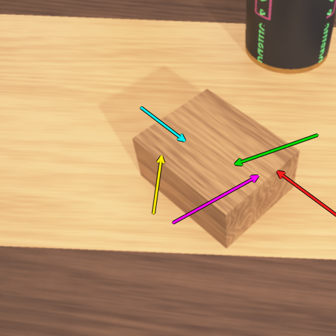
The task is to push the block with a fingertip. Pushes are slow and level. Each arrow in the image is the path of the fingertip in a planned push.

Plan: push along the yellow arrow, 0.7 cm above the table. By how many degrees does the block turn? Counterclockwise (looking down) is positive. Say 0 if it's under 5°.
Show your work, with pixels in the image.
The push goes from [153, 213] to [161, 156].
In the image, it goes mostly up.
The center of mass is at [216, 163]. Projected to the push's height, it's at [216, 174].
The push's line passes left of the center of mass.
Pushing up, left of the center of mass, turns it clockwise.
Answer: -27
